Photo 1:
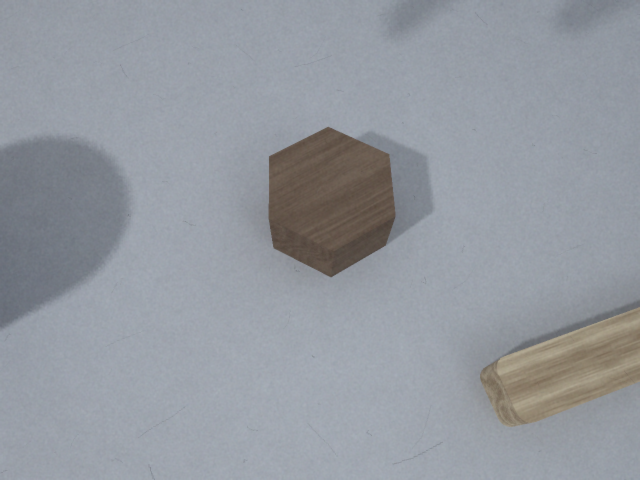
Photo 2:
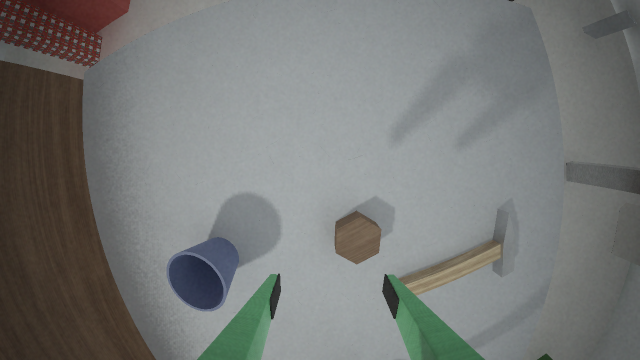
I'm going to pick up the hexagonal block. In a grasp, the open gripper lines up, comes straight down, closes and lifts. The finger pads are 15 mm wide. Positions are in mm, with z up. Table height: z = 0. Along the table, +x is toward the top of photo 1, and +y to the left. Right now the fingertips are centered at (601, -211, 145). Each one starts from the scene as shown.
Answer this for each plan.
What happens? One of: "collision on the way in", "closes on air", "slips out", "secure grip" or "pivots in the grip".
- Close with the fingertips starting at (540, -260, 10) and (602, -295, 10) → slips out
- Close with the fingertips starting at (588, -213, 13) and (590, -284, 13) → secure grip
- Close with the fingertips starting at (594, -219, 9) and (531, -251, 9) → collision on the way in
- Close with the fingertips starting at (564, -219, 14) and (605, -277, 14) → secure grip
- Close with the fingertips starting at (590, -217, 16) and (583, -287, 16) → secure grip
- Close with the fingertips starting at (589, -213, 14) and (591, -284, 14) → secure grip
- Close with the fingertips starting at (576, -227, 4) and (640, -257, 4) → collision on the way in
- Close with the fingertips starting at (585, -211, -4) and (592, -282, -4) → collision on the way in
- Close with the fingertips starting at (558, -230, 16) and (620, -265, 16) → secure grip
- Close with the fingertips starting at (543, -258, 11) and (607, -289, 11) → slips out
